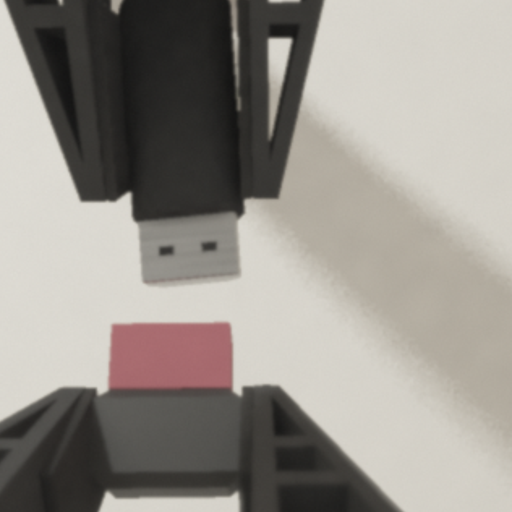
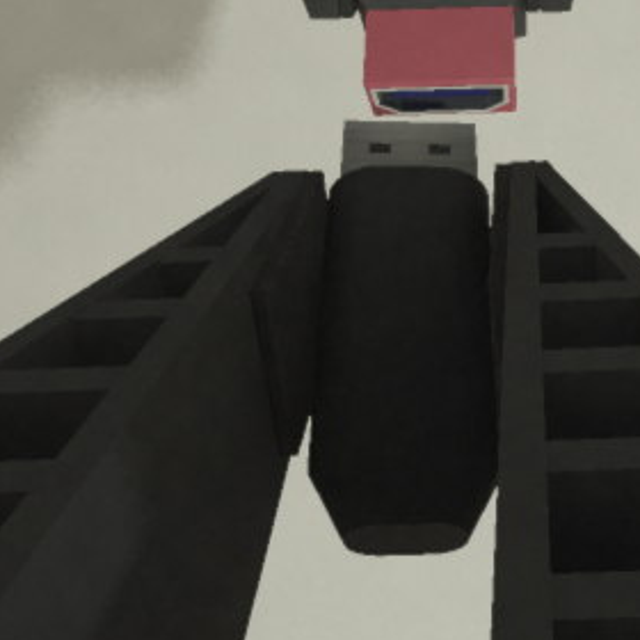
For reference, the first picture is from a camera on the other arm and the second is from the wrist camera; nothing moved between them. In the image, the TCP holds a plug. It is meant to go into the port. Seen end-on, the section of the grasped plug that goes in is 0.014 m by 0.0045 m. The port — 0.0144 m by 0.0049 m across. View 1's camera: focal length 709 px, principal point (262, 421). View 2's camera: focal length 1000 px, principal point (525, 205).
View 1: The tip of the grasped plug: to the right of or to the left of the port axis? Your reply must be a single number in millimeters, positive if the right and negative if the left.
2.6

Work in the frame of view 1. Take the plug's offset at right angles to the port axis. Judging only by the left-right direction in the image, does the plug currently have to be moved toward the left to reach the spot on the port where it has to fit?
Yes

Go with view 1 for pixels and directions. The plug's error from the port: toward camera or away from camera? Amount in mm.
Toward camera, 3.9 mm.

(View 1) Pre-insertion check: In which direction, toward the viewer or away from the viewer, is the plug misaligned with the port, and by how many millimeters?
Toward the viewer, 3.9 mm

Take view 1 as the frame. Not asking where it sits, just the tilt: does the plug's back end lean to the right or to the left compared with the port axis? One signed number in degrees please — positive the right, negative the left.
-5

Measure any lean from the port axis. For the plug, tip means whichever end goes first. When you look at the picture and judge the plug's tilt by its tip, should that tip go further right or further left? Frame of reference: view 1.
The tip should go further left.

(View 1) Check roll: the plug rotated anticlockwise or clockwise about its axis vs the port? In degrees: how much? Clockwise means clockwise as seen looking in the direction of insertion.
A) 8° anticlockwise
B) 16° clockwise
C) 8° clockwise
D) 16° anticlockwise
C

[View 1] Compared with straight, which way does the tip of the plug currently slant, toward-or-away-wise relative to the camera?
Away from the camera

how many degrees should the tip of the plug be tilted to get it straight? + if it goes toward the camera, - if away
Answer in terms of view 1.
+16°

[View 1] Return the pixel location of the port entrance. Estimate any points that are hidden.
(174, 332)

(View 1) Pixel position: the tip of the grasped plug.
(193, 281)

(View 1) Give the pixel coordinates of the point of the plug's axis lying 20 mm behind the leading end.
(184, 144)

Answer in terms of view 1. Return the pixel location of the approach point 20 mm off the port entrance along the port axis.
(177, 213)

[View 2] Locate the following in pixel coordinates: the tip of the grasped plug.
(409, 134)

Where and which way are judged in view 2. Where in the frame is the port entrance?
(441, 100)

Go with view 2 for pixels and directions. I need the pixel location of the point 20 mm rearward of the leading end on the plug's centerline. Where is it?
(408, 282)

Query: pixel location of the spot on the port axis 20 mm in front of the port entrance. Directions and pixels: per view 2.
(439, 263)

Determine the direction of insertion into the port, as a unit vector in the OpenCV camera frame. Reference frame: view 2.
[-0.02, -0.92, 0.40]

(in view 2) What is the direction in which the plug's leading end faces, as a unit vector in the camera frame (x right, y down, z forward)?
[-0.07, -0.76, 0.65]

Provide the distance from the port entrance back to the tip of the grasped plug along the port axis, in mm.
6.3

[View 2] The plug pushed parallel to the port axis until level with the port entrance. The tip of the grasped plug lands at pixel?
(411, 85)

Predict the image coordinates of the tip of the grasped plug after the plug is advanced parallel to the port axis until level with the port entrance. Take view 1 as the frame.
(192, 321)
